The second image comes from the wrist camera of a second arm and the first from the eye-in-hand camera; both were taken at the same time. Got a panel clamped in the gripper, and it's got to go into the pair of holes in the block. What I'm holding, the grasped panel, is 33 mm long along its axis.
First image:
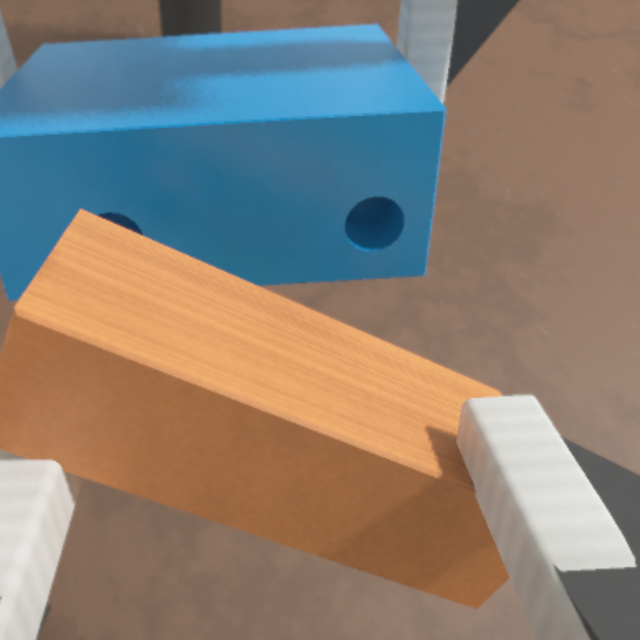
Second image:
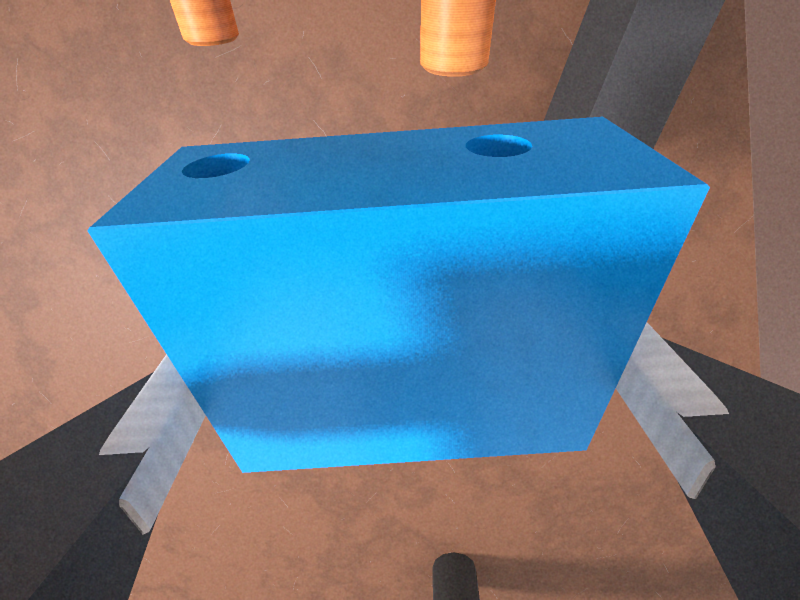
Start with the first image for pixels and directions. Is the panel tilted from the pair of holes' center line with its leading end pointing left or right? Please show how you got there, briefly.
Leading end at [278, 321]
30 mm back along its center line: [283, 465]
If it were straight, that would be at [293, 483]
The difference has a component of 9.5 px left
At about 9.61 px/mm, that's 9.5 / 9.61 = 1.0 mm
Its back end leans asin(1.0 / 30) = 2° that way, so its leading end points right
Final answer: Right
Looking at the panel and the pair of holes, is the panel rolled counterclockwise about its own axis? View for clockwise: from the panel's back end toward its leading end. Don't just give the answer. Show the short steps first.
Across its leading end, its midline runs from [123, 255] to [415, 379]
Matched to the pair of holes, that would run from [117, 327] to [441, 314]
So it's rolled about 29° clockwise
Final answer: No
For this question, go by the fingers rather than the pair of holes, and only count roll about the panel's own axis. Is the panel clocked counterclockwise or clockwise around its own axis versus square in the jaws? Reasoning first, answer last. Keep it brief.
Across its leading end, its midline runs from [123, 255] to [415, 379]
Square in the fingers, that would run from [117, 328] to [441, 314]
So it's rolled about 29° clockwise
Final answer: Clockwise
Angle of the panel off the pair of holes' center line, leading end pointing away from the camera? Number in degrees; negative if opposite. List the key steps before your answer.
Leading end at [278, 321]
30 mm back along its center line: [283, 465]
If it were straight, that would be at [293, 483]
The difference has a component of 17.7 px closer to the camera
At about 6.54 px/mm, that's 17.7 / 6.54 = 2.7 mm
Its back end leans asin(2.7 / 30) = 5° that way, so its leading end points farther from the camera
Final answer: 5
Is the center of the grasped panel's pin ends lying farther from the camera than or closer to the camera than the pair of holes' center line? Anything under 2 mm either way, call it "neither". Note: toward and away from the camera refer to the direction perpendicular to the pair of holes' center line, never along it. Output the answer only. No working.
Farther
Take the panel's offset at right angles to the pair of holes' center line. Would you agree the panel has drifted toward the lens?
No
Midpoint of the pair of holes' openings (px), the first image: [244, 232]
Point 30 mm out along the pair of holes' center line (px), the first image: [248, 358]
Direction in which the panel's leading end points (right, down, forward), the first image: [0.00, -0.55, 0.84]
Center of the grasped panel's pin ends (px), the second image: [319, 52]
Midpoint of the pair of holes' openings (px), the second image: [356, 155]
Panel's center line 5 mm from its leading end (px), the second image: [312, 6]
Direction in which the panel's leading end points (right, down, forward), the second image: [0.02, 0.71, 0.71]
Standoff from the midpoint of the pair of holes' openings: 11.0 mm
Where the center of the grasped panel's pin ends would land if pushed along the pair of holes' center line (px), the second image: [332, 137]
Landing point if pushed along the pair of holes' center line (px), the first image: [274, 280]
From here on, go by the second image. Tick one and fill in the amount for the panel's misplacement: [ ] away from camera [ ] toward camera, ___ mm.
Away from camera, 8.9 mm
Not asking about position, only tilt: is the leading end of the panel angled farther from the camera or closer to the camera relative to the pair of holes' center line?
Farther
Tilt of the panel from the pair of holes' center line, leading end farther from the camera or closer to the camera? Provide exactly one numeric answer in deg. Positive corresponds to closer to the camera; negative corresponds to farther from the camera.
-5
